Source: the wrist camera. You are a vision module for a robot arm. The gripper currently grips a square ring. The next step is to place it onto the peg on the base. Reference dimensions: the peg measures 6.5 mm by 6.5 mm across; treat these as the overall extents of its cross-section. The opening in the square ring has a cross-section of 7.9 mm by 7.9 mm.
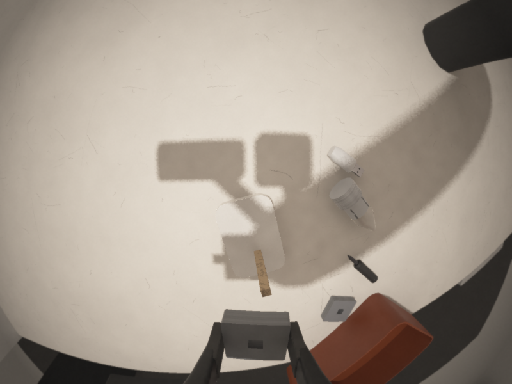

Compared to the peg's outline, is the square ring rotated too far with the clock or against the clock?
with
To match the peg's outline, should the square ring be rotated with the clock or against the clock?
against
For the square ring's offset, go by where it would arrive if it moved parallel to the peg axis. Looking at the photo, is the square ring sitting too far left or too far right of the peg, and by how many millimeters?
Too far left, 9.3 mm
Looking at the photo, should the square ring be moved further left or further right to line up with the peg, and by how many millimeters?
Further right, 9.3 mm
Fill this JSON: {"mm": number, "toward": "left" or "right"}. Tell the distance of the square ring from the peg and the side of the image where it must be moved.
{"mm": 9.3, "toward": "right"}
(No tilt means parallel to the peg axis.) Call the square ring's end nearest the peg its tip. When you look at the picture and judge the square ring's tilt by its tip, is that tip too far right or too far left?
The tip is too far right.
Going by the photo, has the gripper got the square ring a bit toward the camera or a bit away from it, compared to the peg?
A bit away from the camera, 4.1 mm.
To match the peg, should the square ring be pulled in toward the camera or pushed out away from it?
Pulled in
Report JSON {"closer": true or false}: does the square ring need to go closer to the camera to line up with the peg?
{"closer": true}
